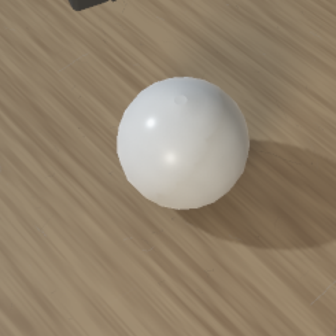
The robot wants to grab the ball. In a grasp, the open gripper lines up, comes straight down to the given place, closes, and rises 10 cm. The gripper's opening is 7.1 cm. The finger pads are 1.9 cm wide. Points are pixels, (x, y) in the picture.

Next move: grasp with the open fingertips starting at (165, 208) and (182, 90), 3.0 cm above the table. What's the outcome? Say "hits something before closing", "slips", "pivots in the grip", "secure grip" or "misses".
secure grip
